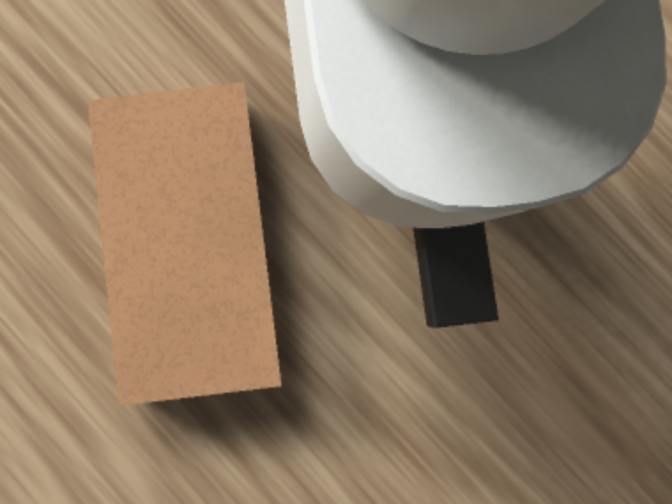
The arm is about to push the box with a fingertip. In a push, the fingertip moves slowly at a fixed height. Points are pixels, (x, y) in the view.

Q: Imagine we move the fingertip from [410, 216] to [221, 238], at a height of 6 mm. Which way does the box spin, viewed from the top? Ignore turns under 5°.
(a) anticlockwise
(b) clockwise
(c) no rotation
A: c
